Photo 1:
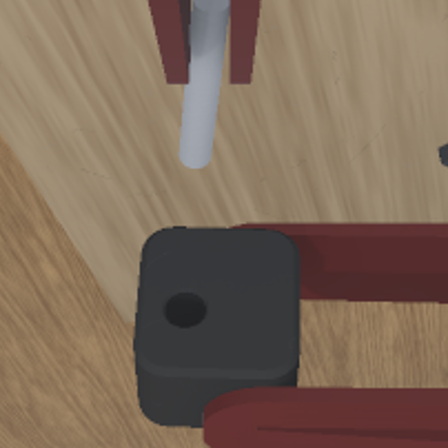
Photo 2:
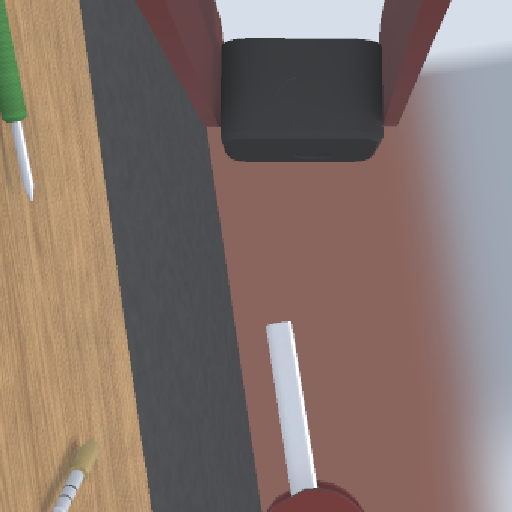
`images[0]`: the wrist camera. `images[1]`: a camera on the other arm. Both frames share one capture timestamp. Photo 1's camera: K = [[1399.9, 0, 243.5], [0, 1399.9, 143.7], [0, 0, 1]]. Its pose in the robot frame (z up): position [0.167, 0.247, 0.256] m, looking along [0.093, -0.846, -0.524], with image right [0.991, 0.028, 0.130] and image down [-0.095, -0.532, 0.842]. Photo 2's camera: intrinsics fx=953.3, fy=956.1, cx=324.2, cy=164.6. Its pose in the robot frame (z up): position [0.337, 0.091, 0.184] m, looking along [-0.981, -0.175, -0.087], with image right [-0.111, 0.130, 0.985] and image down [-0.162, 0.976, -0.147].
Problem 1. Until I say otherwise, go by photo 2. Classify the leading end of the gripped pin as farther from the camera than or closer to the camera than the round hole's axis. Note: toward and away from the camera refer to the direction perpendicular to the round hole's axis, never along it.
closer
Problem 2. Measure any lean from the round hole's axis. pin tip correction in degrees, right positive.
9
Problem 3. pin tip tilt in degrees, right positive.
-9
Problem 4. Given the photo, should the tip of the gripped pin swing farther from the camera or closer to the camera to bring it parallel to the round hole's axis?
closer
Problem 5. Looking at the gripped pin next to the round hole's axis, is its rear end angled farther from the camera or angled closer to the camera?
closer
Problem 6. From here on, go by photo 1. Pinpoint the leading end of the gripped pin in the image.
(195, 154)
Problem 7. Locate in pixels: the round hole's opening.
(185, 308)
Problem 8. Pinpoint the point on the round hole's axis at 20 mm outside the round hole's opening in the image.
(182, 228)
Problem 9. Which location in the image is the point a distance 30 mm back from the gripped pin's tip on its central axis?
(208, 26)
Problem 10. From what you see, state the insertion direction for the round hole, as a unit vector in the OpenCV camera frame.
[-0.01, 0.63, 0.78]
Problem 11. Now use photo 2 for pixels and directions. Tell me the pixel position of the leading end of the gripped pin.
(278, 323)
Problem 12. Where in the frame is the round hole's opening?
(313, 156)
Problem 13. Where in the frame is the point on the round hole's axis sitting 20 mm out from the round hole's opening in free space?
(313, 271)
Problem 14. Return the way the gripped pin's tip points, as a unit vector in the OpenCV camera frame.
[-0.16, -0.96, 0.23]
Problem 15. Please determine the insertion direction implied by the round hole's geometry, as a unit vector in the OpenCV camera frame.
[-0.01, -0.99, 0.16]
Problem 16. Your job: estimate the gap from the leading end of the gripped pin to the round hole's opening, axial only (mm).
28.7 mm
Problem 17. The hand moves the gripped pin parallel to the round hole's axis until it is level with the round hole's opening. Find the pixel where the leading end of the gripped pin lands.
(278, 154)
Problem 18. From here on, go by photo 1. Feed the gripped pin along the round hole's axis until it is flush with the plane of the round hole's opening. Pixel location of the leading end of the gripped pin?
(198, 274)
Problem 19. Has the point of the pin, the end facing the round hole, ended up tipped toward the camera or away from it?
Away from it
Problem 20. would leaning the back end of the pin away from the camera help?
yes
